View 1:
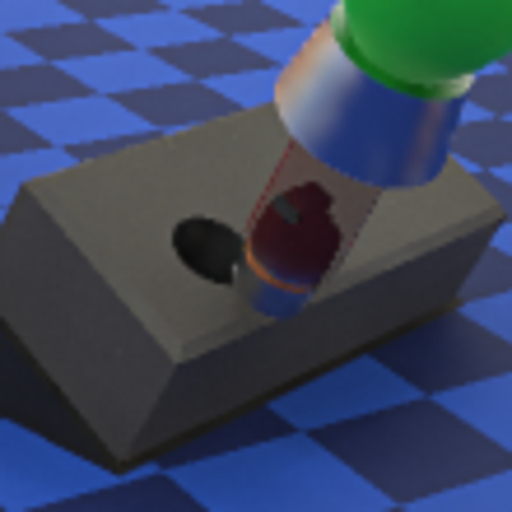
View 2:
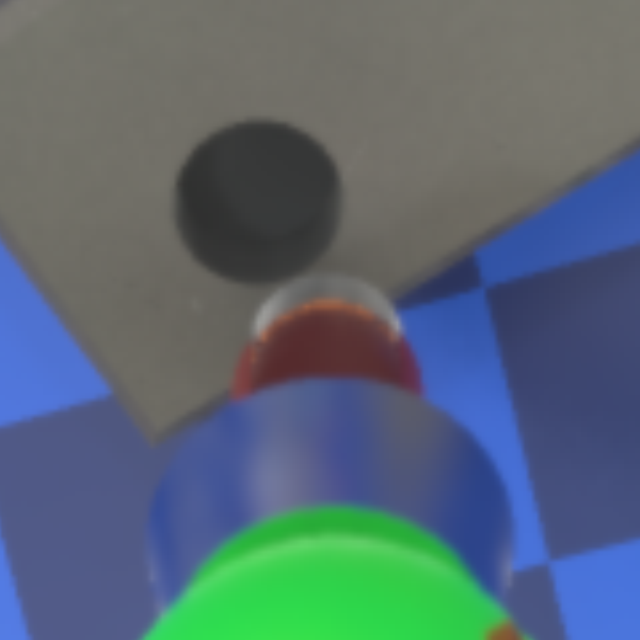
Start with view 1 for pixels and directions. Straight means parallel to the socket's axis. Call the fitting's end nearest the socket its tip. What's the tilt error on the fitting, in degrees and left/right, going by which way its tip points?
2° right
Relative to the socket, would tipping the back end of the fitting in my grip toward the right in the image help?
Yes
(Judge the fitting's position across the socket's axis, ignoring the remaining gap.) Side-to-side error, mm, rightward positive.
8.0 mm
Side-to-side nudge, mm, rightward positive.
-8.0 mm
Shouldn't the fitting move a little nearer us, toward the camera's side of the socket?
No
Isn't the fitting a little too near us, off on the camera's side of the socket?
Yes
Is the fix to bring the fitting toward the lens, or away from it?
Away from the lens, 4.7 mm.
